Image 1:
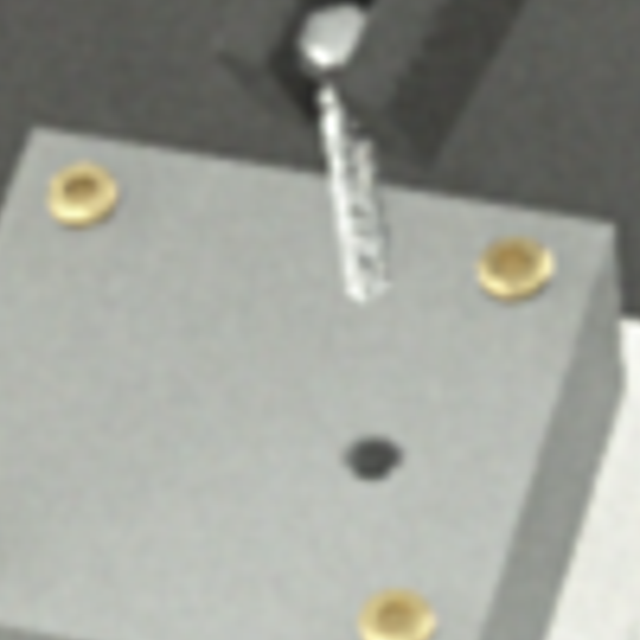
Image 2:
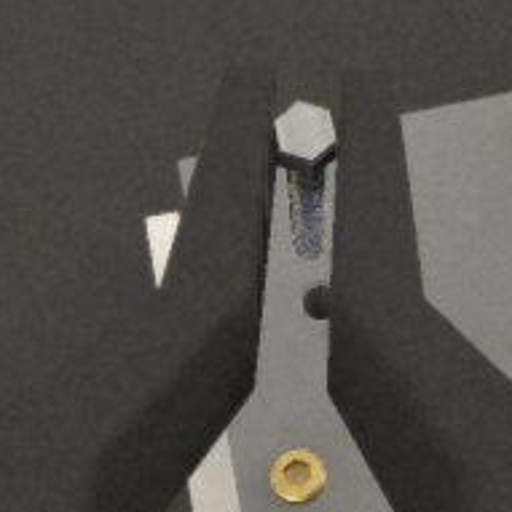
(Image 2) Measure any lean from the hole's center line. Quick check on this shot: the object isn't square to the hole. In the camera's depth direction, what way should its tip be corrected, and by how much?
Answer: Toward the camera, 7°
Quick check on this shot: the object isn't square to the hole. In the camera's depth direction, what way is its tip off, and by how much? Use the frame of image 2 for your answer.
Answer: Away from the camera, 7°
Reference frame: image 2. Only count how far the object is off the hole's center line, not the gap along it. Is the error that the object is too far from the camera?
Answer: No
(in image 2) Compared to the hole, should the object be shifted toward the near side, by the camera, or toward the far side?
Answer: Toward the far side, 2.7 mm.
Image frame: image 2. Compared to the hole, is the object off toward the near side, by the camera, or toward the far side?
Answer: Toward the near side, 2.7 mm.
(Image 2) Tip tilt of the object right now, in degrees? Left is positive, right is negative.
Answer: +2°
